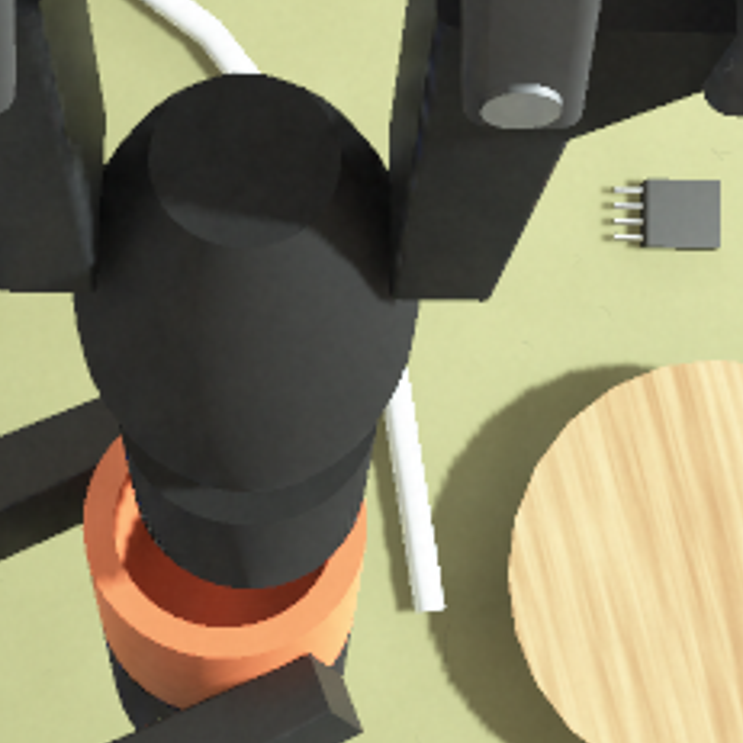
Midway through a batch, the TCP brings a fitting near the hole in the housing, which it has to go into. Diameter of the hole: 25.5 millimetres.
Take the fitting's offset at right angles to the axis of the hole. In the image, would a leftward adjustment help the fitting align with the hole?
Yes
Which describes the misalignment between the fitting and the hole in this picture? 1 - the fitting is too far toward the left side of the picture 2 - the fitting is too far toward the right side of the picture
2
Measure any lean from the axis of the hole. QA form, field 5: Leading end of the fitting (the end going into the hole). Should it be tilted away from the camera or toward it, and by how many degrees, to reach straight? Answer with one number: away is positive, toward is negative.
-5.1°
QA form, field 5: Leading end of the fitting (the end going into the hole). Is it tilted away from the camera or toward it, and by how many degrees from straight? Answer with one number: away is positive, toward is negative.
5.1°
